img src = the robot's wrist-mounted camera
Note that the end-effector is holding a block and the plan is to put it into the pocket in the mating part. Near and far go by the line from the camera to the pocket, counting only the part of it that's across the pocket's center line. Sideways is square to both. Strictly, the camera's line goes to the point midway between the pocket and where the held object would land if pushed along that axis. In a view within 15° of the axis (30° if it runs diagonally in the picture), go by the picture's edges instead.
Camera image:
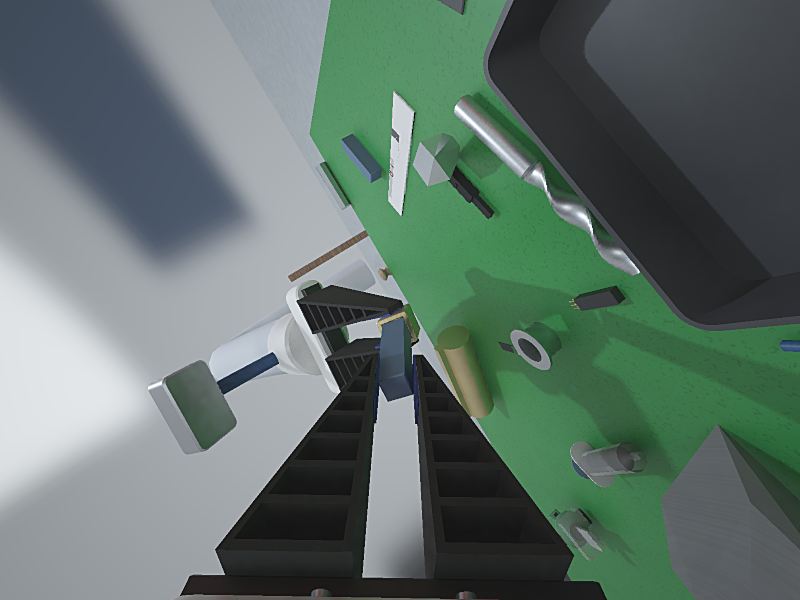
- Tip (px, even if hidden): (396,329)
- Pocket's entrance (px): (396,331)
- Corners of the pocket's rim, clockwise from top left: (381,325), (402,316), (412,337), (391,346)
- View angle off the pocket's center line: 20°
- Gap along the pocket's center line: 2 mm
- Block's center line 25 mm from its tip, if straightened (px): (390,342)
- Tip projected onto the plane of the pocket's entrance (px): (397,328)
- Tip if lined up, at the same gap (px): (396,332)

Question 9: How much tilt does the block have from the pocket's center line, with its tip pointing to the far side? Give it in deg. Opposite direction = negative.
-9

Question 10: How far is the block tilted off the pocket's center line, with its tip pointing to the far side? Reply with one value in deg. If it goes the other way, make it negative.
-9

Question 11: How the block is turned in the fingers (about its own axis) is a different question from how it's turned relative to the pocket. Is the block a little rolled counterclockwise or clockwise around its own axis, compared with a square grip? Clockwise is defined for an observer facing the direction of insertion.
Counterclockwise

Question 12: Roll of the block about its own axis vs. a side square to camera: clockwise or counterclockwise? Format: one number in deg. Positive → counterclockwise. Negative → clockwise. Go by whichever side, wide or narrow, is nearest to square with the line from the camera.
22

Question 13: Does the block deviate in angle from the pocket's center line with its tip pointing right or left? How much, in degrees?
13° left

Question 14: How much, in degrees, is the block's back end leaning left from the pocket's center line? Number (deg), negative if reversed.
-13
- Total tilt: 16°
